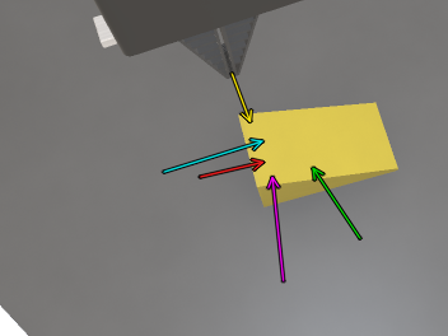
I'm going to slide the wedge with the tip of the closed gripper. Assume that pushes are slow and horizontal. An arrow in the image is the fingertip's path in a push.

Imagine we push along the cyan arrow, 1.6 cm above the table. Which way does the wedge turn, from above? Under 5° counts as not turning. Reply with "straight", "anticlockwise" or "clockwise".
clockwise
